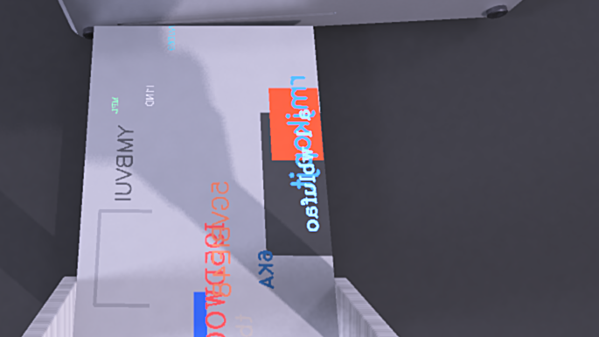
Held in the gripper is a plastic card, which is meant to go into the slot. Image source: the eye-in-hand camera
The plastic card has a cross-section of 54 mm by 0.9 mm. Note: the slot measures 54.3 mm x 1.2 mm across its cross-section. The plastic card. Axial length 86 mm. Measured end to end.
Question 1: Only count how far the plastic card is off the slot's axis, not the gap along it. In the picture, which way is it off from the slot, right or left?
left

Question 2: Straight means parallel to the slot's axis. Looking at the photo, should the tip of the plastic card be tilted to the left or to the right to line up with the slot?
To the left.

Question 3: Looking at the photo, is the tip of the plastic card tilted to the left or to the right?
To the right.
